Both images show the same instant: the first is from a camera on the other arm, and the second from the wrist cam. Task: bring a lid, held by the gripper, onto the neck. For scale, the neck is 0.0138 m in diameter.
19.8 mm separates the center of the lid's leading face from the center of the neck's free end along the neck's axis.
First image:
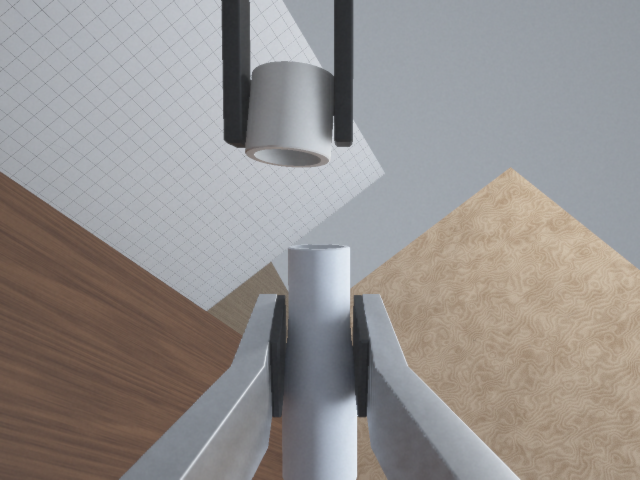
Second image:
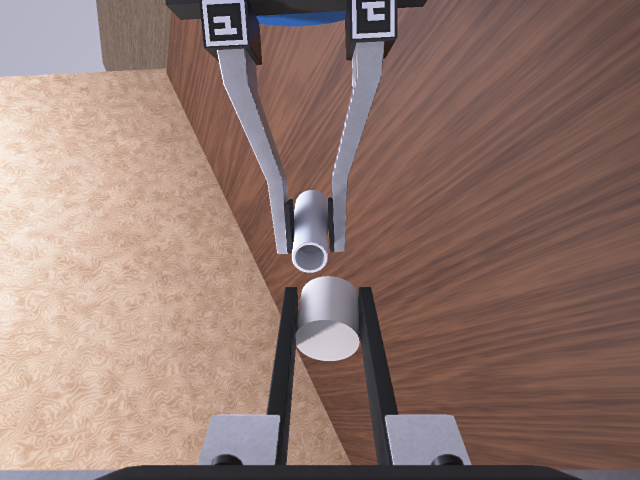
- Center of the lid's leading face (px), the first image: [287, 158]
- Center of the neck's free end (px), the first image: [319, 246]
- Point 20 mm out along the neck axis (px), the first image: [318, 155]
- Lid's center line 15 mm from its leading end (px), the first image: [292, 93]
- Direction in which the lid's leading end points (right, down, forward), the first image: [-0.07, 0.99, -0.08]
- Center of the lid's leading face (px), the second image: [329, 296]
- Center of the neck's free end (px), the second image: [309, 257]
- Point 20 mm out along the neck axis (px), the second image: [308, 288]
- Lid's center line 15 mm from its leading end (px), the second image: [327, 332]
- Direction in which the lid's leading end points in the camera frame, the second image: [0.07, -0.60, 0.80]
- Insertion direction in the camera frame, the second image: [0.00, -0.46, 0.89]
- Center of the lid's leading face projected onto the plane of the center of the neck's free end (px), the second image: [328, 266]
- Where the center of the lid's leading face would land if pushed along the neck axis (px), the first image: [288, 245]
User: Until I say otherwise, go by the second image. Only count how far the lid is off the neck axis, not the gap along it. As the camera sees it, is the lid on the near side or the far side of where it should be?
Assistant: the far side
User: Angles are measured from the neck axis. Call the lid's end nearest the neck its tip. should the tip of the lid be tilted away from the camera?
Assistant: yes
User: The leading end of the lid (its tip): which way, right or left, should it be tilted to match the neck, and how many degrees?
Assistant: Left, 4°
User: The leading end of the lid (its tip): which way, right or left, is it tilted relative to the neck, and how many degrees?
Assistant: Right, 4°
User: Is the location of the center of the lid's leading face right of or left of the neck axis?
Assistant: Right
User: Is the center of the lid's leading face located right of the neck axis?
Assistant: Yes
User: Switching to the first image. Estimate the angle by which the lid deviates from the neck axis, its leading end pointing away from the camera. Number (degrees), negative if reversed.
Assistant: -9
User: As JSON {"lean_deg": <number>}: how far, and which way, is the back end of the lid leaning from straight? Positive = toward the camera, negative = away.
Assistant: {"lean_deg": -9}
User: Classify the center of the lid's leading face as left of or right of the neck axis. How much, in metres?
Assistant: Left, 0.007 m
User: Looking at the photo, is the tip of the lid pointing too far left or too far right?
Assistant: It's pointing too far left.
